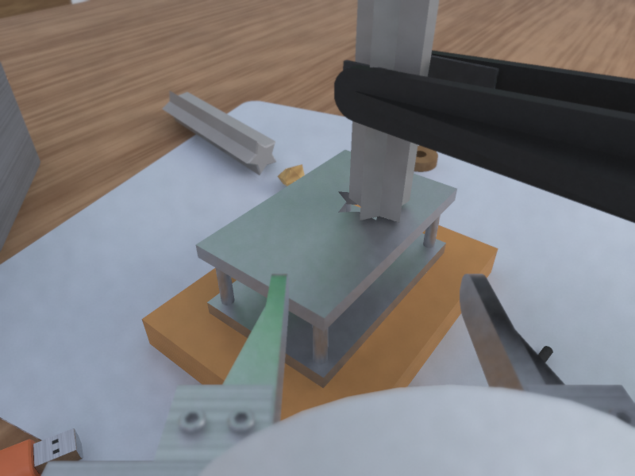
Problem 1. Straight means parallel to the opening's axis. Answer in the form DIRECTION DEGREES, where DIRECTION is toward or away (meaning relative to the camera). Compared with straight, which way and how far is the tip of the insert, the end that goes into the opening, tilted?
away 3
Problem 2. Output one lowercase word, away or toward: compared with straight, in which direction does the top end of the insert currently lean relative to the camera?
toward
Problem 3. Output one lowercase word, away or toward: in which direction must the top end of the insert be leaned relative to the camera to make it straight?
away
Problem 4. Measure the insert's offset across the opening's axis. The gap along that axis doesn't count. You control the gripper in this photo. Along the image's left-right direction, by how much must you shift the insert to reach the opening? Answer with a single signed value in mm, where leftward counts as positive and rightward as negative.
+6 mm
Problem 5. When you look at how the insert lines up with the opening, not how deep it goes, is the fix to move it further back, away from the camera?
Yes
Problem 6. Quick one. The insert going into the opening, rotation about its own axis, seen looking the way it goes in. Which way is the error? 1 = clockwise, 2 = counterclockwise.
2
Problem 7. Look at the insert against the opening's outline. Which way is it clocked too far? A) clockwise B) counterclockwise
B
